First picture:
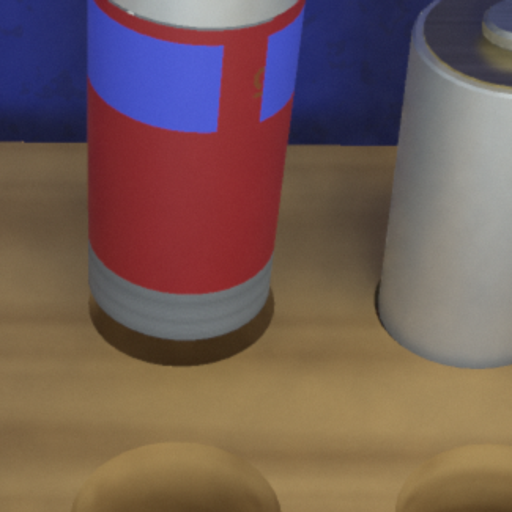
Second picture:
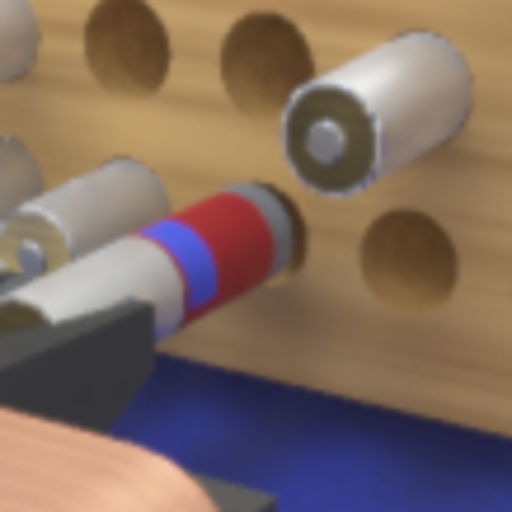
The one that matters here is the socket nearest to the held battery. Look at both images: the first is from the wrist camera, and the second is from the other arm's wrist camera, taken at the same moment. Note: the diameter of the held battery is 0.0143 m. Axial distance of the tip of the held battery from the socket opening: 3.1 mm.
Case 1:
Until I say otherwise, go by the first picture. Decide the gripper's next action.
Tilt the held battery's rear end 3.7° left, pivoting on its tip. Shift the held battery 1 mm away from the camera. Then push it straight in.
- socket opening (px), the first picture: (181, 302)
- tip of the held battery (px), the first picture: (178, 282)
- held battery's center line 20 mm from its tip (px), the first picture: (193, 49)
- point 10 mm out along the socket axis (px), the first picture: (179, 200)
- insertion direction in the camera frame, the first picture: [-0.01, 0.61, 0.79]
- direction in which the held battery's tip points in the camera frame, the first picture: [-0.08, 0.61, 0.79]
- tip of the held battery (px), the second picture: (252, 232)
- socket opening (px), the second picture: (262, 234)
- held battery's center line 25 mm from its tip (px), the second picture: (144, 288)
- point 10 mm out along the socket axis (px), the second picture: (225, 256)
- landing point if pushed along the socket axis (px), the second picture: (263, 225)
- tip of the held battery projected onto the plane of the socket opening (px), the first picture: (179, 313)
